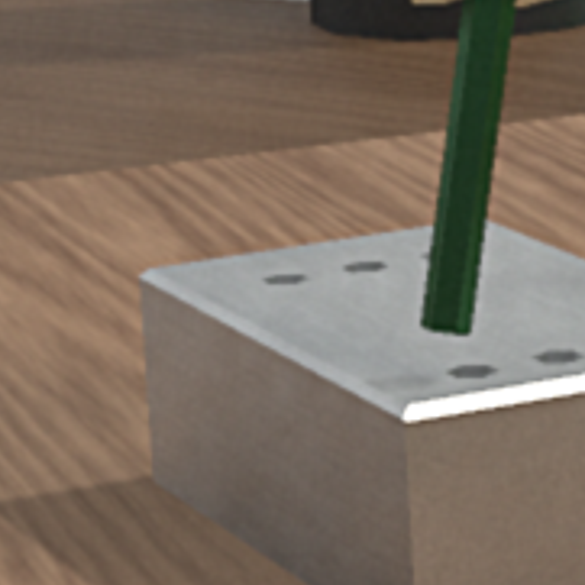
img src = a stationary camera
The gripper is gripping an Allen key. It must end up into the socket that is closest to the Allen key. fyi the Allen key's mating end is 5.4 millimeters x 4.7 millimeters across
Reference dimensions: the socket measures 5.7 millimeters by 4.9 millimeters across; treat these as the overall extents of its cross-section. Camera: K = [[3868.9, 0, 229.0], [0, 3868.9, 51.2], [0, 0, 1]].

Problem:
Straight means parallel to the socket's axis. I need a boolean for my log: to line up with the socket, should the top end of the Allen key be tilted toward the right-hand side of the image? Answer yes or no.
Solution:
no
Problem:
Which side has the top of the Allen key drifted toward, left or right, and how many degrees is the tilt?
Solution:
Right, 11°
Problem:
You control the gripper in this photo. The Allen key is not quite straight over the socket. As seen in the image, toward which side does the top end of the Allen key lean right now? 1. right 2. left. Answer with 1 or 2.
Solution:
1
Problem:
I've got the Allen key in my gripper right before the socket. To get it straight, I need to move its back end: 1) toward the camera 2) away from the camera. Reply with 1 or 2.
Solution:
1
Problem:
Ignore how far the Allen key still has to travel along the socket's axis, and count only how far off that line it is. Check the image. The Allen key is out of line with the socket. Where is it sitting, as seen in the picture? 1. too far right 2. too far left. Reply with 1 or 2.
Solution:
2
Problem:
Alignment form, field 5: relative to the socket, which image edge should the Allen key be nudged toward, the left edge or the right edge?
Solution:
Right edge
